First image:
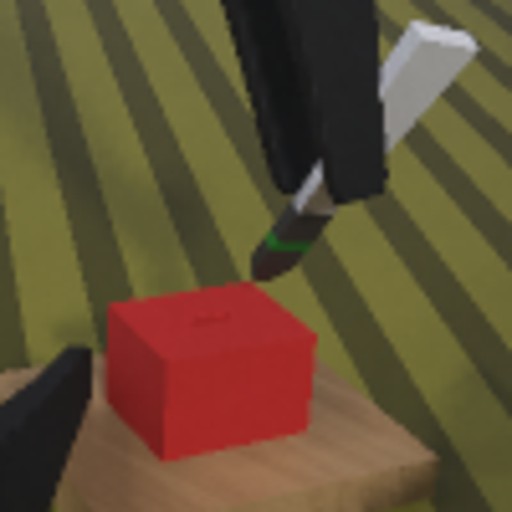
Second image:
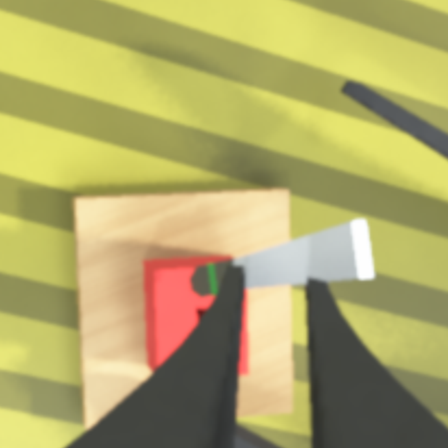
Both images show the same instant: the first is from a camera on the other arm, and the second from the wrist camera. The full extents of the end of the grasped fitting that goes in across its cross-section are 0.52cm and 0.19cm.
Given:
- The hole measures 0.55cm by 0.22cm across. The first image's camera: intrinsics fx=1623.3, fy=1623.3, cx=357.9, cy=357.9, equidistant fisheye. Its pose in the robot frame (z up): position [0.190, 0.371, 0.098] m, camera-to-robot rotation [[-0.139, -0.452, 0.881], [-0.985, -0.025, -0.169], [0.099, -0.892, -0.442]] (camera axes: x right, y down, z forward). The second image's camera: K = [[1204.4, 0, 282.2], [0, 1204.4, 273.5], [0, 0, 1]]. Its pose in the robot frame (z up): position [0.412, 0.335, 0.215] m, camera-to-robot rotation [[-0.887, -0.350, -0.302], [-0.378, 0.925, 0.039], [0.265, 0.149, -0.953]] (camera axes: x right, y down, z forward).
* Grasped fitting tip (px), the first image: (259, 278)
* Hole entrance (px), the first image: (211, 319)
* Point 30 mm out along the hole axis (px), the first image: (229, 69)
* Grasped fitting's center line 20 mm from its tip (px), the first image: (347, 163)
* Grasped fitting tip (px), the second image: (191, 283)
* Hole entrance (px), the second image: (202, 323)
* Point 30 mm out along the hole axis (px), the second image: (244, 362)
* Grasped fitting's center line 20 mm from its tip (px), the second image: (270, 267)
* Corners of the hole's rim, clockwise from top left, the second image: (196, 307), (208, 307), (209, 338), (197, 339)
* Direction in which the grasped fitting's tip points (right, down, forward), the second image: [-0.66, 0.13, 0.74]
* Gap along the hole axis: 3.0 mm
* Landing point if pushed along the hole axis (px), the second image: (188, 281)
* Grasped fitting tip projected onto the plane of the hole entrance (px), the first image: (257, 301)
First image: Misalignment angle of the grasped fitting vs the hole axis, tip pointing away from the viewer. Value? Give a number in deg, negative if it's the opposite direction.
18
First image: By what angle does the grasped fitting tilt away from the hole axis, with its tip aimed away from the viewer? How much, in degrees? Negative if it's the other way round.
18
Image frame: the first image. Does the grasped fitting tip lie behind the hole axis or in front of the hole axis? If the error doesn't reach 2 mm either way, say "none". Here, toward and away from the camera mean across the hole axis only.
Behind
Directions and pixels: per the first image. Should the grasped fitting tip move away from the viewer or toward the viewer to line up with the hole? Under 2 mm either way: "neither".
Toward
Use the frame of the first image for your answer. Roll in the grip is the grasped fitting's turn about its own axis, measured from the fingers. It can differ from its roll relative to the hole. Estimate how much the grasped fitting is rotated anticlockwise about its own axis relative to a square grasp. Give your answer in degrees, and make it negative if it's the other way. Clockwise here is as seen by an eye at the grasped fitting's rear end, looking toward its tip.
10
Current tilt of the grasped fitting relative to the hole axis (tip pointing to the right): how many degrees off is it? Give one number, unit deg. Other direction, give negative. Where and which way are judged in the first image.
-25
